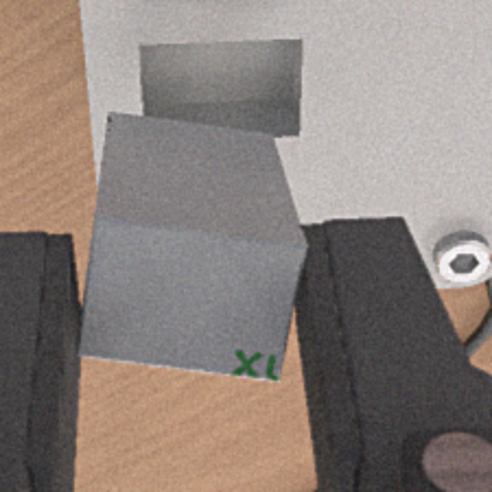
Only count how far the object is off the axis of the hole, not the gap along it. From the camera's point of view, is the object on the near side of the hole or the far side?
The far side.
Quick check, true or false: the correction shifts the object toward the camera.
True
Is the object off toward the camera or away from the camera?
away from the camera
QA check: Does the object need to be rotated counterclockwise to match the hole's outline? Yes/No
Yes
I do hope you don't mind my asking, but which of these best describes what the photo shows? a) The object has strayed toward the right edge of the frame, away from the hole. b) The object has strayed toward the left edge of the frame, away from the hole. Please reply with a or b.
b
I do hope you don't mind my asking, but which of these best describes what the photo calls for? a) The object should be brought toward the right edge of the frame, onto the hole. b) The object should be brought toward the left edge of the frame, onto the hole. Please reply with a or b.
a
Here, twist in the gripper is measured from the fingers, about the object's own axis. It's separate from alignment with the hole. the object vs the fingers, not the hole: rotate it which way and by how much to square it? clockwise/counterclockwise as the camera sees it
counterclockwise, 10.9°
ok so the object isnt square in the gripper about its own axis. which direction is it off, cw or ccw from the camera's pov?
cw
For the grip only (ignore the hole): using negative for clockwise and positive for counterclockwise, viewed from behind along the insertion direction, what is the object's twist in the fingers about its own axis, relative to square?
-10.9°
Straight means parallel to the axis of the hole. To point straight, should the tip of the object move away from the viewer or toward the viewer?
toward
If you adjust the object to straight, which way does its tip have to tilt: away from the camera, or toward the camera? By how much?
Toward the camera, 19.5 degrees
